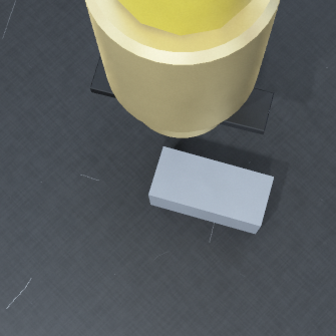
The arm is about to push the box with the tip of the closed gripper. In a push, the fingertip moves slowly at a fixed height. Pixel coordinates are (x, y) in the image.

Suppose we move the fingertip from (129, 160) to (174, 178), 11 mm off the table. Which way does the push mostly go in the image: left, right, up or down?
right

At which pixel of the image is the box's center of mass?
(210, 191)

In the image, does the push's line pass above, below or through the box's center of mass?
Through it

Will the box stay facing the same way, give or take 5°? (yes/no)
yes
